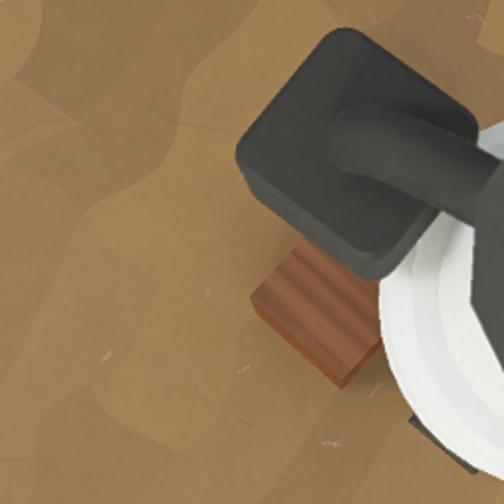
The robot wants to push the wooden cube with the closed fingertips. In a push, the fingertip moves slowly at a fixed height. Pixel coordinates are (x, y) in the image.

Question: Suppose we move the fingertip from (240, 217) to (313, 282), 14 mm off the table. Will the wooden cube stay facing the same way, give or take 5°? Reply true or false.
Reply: true
